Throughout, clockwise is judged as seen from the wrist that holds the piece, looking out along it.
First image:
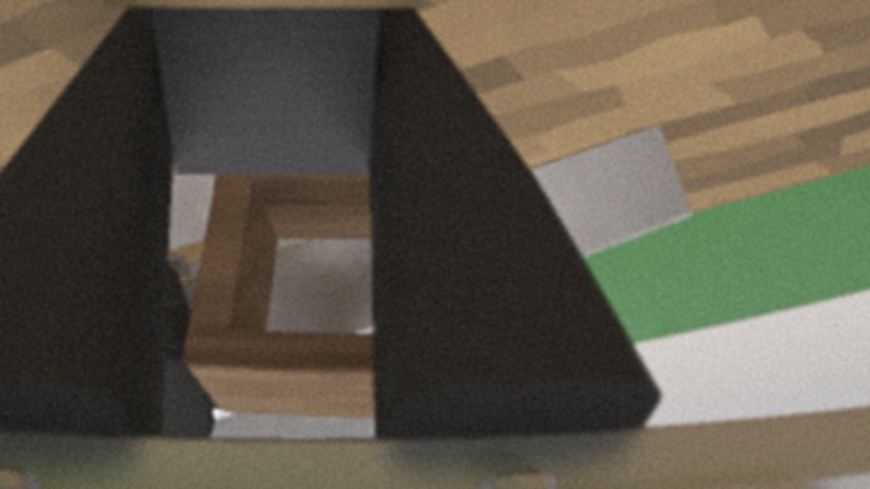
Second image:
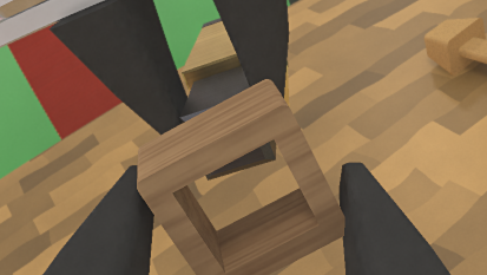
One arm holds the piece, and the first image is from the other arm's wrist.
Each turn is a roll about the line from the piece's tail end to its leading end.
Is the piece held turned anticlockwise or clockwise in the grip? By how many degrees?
26 degrees anticlockwise
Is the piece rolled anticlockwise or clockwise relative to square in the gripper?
anticlockwise
